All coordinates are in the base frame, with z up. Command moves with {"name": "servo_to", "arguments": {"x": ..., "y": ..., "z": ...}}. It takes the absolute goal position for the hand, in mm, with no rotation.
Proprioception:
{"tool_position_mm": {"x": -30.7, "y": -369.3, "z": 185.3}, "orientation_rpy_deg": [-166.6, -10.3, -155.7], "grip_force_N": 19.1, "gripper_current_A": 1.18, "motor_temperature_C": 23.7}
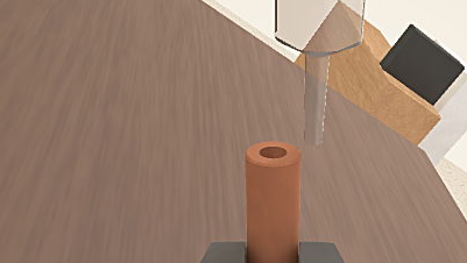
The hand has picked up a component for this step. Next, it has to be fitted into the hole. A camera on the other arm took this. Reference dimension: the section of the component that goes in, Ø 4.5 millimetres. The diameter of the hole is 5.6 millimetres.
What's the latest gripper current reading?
1.18 A
